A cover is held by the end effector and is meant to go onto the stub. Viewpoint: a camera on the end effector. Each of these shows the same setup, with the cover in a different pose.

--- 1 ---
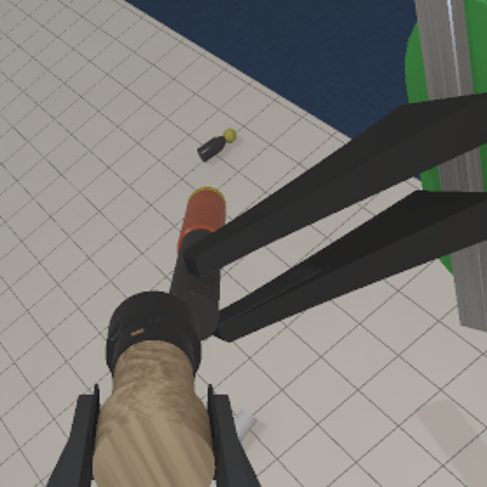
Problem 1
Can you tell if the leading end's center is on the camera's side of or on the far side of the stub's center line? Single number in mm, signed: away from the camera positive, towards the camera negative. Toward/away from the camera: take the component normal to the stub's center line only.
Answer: 5
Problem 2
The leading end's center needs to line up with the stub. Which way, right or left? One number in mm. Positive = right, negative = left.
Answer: 10

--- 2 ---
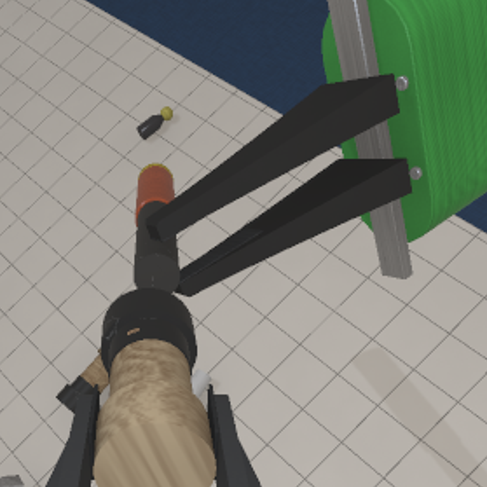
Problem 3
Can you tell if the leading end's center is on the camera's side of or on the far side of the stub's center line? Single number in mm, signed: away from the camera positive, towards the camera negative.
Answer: 1
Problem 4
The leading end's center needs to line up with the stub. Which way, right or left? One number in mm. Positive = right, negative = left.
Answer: 3
